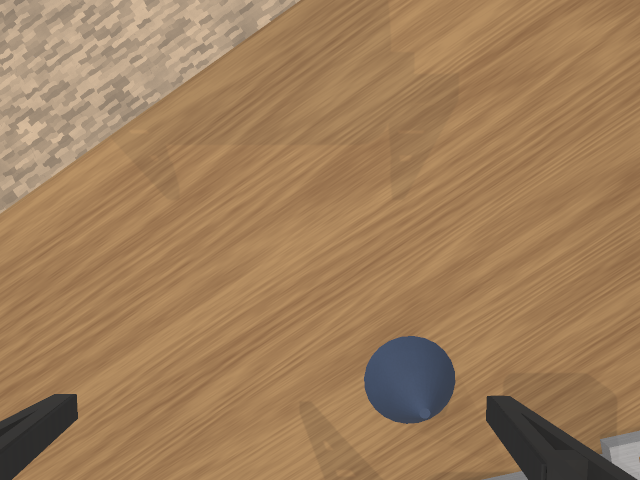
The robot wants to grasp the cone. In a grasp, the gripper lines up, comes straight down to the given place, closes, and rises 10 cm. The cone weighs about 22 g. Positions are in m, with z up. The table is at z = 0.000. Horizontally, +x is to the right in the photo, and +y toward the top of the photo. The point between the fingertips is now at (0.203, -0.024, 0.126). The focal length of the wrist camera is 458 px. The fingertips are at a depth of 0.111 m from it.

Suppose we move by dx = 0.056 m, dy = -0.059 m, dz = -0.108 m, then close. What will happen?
It slips out as the fingers close.
